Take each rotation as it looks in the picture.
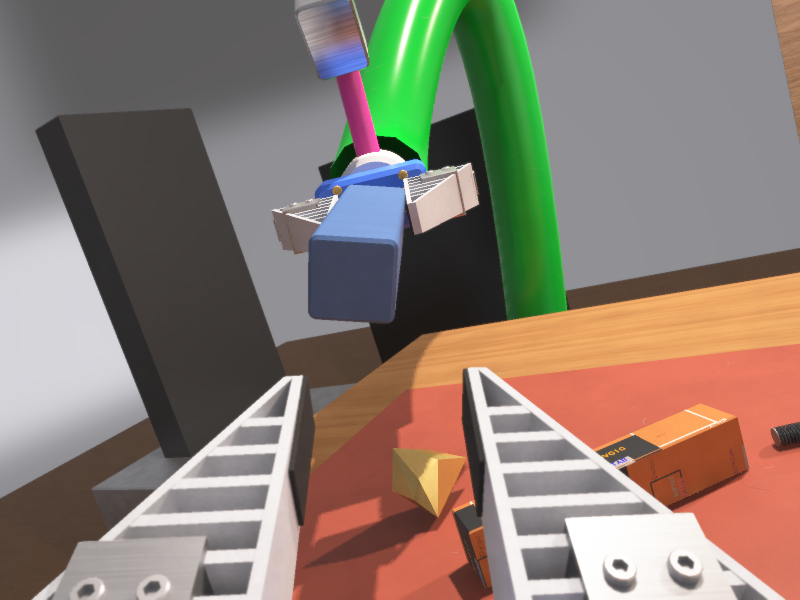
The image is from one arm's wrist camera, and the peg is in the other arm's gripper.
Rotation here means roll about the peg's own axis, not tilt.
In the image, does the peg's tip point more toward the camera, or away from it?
Toward
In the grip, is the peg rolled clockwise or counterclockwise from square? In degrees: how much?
Clockwise, 16.3°
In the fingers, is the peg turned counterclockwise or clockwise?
Clockwise
